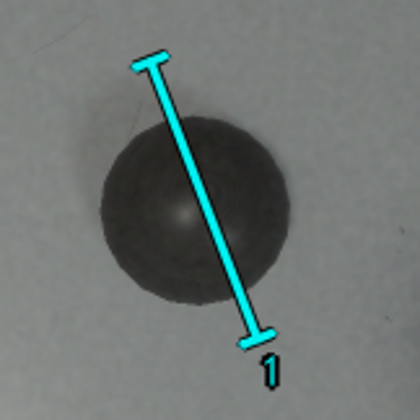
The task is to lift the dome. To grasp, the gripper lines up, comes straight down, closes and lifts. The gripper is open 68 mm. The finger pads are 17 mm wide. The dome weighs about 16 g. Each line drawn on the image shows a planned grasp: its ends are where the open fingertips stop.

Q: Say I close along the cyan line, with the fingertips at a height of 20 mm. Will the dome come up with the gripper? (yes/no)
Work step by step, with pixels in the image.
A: Open fingertips: (150, 61) and (257, 338)
Way in: clear.
The fingers overlap it by 3 mm from their tips.
They meet a corner or a slope.
That's too steep for friction to hold.
Answer: no
